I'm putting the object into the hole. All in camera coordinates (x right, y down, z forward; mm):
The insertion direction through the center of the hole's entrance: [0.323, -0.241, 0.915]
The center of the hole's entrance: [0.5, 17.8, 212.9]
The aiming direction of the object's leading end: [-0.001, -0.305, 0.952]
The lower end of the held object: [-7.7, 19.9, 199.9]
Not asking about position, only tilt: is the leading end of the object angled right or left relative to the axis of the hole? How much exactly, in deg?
left, 19°

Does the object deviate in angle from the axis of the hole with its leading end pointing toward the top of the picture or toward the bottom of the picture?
up

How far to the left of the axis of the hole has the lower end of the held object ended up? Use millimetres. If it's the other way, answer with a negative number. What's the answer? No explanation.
+3.5

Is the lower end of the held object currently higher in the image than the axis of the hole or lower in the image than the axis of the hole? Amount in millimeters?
higher, 1.3 mm
